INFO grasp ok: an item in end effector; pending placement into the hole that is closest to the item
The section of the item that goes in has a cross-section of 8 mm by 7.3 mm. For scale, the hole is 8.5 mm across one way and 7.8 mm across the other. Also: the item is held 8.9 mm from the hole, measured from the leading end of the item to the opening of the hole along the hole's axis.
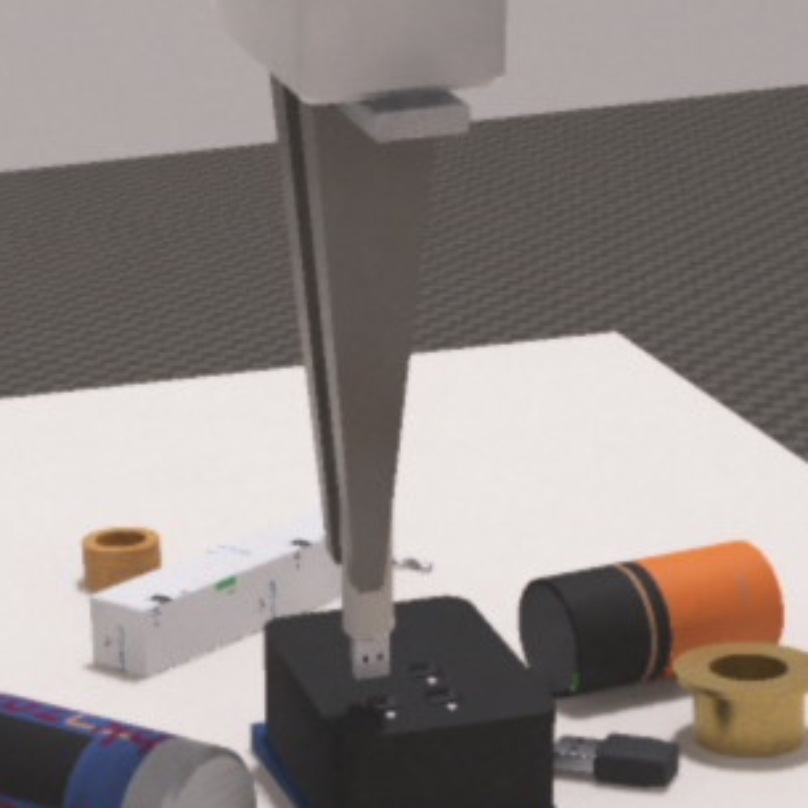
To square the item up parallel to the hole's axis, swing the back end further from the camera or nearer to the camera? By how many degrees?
6° further
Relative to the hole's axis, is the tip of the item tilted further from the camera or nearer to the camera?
Further
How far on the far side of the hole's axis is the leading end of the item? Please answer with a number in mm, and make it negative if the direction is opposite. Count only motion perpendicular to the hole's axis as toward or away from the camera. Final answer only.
0.3
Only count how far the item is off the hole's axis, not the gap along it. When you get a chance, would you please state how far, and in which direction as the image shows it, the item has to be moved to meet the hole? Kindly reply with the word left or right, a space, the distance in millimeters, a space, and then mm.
right 3.0 mm
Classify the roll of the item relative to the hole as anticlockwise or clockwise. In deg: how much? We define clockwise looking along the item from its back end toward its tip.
Unclear from this view: probably between 25° clockwise and 12° anticlockwise. I'd look again from closer, or from another side.
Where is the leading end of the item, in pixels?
[369, 670]
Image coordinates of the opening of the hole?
[381, 703]
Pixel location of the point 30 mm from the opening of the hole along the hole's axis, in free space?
[381, 591]
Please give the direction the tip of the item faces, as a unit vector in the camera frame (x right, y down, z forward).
[0.12, 0.87, 0.49]
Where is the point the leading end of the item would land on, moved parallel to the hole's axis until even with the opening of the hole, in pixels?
[369, 703]
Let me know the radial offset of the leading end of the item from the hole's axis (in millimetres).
3.0
